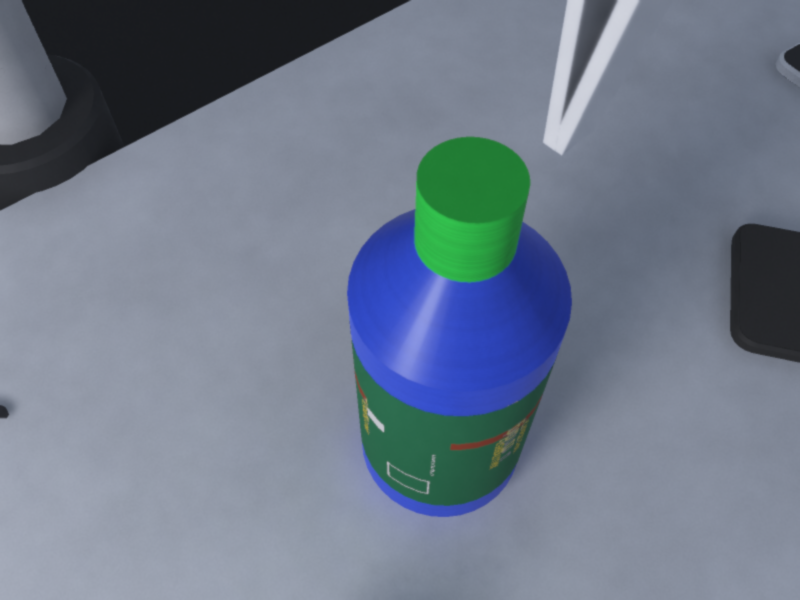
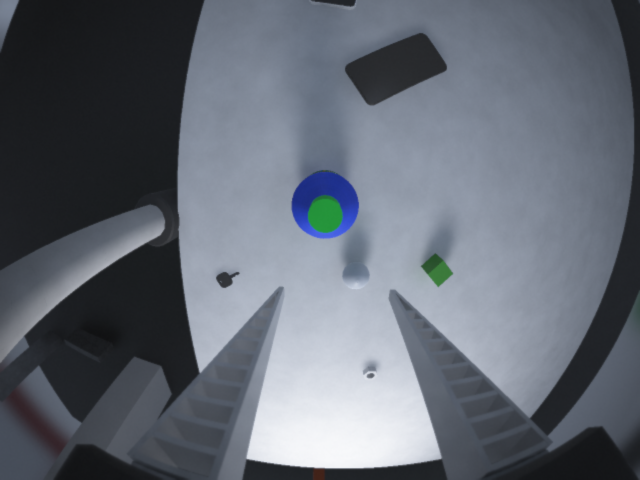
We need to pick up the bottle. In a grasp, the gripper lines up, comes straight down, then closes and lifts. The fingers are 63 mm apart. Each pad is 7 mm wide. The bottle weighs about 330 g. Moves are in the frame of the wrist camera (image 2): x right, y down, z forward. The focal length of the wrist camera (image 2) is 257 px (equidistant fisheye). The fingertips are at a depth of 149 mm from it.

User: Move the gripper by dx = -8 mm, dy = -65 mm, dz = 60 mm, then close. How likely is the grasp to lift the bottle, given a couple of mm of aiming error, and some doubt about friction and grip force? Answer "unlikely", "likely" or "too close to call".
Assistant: too close to call

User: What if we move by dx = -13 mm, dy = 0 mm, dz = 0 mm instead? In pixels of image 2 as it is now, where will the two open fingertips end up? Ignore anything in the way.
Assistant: (262, 291) and (367, 294)

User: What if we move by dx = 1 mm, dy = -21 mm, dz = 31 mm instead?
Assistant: (290, 253) and (379, 255)

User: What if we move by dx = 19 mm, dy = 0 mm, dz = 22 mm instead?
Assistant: (316, 285) and (406, 286)

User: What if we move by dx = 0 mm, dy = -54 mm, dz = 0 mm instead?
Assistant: (284, 200) and (389, 204)

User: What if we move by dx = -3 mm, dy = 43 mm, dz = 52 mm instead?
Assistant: (290, 329) and (366, 331)

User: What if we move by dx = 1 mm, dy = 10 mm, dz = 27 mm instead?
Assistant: (291, 297) and (380, 299)

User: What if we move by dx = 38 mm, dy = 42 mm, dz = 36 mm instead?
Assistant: (342, 336) and (420, 334)

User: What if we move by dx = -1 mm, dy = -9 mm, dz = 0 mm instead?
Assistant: (283, 276) and (388, 279)
